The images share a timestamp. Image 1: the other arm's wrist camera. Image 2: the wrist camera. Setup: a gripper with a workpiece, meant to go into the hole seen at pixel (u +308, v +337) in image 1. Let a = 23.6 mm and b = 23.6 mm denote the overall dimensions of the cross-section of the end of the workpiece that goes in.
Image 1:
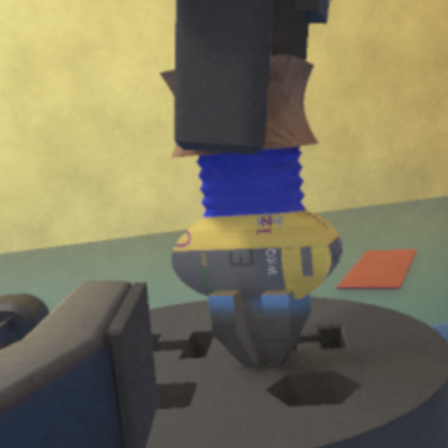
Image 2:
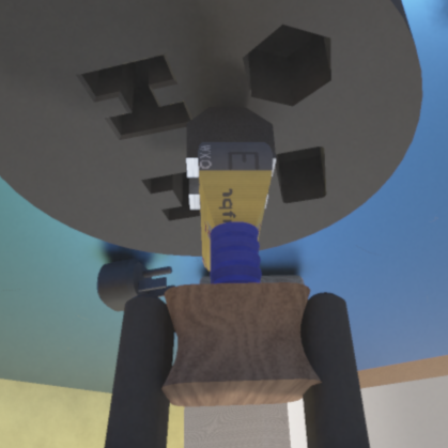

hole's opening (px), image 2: [139, 101]
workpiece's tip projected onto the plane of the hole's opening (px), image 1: [267, 363]
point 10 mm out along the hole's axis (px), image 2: [137, 127]

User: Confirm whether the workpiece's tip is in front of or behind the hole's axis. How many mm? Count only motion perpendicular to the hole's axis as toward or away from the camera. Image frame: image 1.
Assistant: in front, 22.8 mm

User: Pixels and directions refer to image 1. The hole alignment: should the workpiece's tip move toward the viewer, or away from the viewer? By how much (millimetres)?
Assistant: away, 22.8 mm
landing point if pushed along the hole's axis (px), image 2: [226, 119]
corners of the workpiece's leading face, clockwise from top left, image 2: [208, 107], [246, 107], [243, 134], [208, 133]
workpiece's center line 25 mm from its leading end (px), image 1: [260, 282]
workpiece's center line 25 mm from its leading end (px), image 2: [229, 187]
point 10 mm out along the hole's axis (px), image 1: [306, 309]

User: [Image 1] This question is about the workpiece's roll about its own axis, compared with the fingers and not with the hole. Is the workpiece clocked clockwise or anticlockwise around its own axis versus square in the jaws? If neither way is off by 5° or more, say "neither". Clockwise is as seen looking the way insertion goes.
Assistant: neither
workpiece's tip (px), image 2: [226, 121]

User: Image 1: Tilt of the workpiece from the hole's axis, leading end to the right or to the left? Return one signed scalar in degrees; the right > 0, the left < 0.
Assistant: 1

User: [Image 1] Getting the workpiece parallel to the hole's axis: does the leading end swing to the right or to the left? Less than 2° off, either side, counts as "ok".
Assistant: ok
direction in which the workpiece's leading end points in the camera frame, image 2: [-0.04, -0.92, 0.39]

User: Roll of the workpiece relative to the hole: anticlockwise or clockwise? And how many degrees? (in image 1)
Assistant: clockwise, 16°

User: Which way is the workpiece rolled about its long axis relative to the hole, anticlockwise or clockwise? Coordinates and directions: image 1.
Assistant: clockwise
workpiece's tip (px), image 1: [267, 361]
